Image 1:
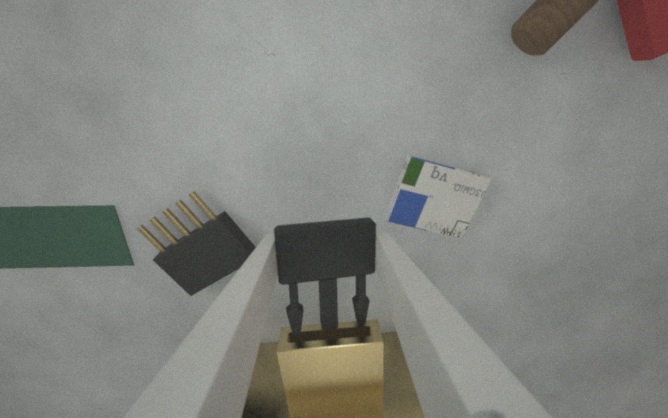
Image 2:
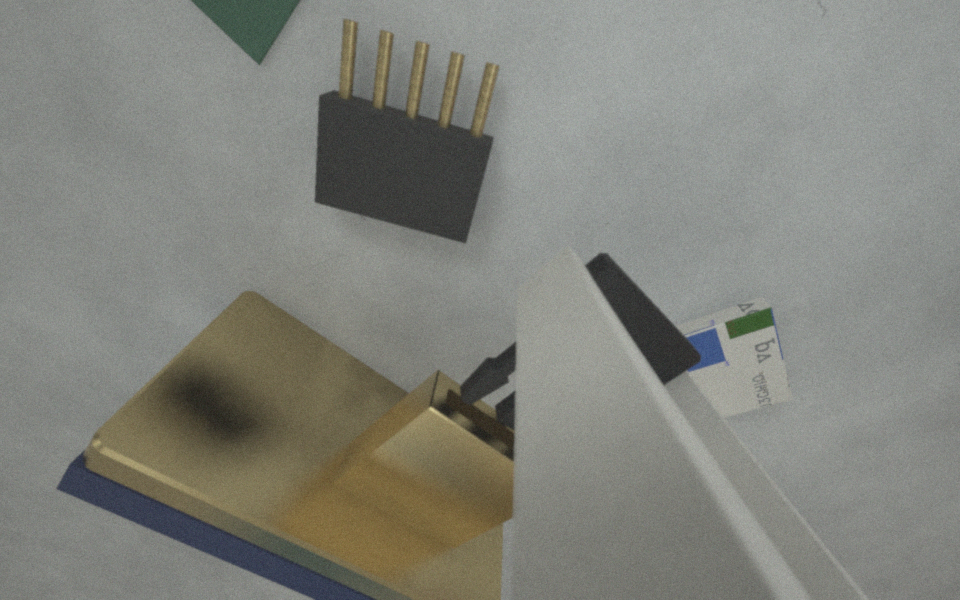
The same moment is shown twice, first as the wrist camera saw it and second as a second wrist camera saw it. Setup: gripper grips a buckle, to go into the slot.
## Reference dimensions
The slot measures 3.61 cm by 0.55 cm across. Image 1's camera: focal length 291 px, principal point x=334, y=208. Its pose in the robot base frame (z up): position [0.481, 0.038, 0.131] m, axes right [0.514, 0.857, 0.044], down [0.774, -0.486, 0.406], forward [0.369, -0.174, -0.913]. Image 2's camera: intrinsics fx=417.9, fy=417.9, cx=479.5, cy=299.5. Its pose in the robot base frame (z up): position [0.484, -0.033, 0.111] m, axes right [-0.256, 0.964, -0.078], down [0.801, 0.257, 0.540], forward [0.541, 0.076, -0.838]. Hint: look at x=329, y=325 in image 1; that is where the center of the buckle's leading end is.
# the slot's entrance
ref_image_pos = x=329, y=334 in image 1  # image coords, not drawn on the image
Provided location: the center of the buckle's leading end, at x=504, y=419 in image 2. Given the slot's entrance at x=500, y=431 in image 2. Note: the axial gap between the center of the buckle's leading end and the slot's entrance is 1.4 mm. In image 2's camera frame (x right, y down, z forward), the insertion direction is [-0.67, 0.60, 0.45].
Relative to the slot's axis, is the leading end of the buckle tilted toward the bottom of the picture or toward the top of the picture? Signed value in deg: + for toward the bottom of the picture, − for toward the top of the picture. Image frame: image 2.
1.9
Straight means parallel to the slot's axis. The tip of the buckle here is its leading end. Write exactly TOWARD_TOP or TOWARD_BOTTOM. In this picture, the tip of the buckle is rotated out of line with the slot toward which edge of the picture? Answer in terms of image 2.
TOWARD_BOTTOM
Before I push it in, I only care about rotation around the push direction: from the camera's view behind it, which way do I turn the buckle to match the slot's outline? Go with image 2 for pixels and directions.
Clockwise
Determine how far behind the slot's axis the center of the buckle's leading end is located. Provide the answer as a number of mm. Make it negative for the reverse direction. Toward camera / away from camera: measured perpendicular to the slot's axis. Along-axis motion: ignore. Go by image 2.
2.6
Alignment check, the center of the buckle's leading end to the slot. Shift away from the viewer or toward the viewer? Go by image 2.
toward
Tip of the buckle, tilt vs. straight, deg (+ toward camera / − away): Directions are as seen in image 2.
6.8°
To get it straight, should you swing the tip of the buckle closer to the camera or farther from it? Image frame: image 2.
farther
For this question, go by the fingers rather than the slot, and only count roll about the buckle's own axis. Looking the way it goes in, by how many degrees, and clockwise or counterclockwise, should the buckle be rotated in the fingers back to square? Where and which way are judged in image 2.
It should be rotated 8.5° clockwise back to square.
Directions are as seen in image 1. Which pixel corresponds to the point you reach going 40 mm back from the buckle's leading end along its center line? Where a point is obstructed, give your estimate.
x=326, y=241
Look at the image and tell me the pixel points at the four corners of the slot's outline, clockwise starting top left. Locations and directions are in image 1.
x=288, y=332, x=370, y=325, x=372, y=335, x=286, y=343
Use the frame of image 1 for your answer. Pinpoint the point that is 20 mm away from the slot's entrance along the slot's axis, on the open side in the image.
x=326, y=297
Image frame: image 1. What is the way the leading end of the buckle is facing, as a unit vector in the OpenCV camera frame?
[0.02, 0.95, 0.30]
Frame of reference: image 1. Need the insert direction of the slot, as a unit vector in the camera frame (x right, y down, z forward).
[0.07, 0.91, 0.41]
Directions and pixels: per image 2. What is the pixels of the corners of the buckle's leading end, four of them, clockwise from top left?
x=459, y=385, x=540, y=435, x=544, y=450, x=460, y=400
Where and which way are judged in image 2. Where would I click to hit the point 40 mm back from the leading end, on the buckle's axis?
x=629, y=327
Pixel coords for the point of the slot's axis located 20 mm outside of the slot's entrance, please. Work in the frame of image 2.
x=558, y=393
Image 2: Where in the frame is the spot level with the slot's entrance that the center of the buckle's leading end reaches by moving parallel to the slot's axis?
x=500, y=421
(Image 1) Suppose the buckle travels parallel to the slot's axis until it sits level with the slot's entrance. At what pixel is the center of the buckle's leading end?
x=329, y=328
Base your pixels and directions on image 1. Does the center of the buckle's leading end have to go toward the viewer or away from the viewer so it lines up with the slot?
toward
